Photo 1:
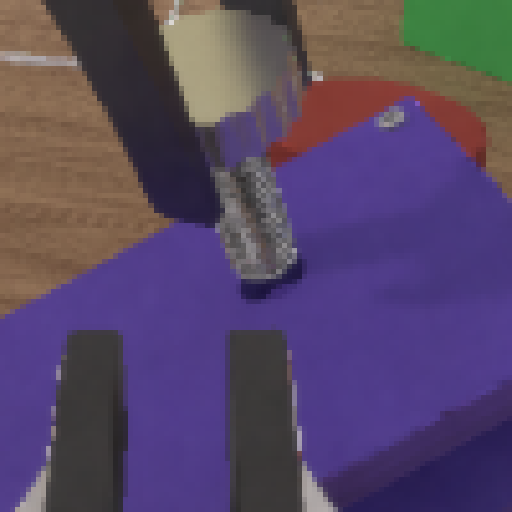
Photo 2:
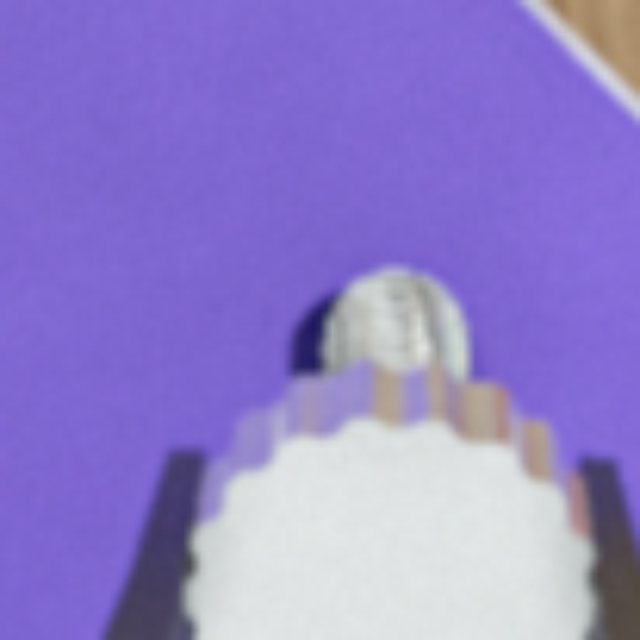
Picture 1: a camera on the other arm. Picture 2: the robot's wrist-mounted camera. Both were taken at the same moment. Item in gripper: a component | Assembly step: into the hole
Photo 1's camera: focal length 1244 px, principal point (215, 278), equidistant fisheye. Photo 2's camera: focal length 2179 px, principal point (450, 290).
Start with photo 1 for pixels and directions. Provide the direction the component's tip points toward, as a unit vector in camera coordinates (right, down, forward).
[0.25, 0.65, 0.71]
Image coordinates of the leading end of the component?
(264, 257)
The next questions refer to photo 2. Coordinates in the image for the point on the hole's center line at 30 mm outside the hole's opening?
(371, 471)
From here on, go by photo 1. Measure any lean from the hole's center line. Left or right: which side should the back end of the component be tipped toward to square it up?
Left
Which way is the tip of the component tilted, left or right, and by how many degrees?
Left, 7 degrees
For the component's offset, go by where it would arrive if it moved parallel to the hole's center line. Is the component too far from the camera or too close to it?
Too far from the camera, by 4 mm.
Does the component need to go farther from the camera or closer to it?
Closer to the camera, by 4 mm.
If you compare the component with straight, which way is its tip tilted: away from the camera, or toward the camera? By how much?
Away from the camera, 12 degrees
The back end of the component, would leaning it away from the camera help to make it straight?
Yes
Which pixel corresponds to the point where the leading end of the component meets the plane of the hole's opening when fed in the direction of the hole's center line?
(267, 263)
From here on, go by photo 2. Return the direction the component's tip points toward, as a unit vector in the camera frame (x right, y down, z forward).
[-0.01, -0.42, 0.91]
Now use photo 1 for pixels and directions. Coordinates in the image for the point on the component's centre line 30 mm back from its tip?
(211, 101)
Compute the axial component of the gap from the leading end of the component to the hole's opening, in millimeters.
1 mm
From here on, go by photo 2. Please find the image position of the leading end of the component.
(396, 330)
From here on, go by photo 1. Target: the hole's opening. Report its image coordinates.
(271, 277)
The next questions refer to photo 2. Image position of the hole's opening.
(358, 358)
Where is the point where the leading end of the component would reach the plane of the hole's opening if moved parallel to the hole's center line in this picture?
(395, 326)
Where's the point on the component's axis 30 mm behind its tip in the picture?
(392, 549)
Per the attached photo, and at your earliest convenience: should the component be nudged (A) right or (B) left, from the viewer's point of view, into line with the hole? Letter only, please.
B
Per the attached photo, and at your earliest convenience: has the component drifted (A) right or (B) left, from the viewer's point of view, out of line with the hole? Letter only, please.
A
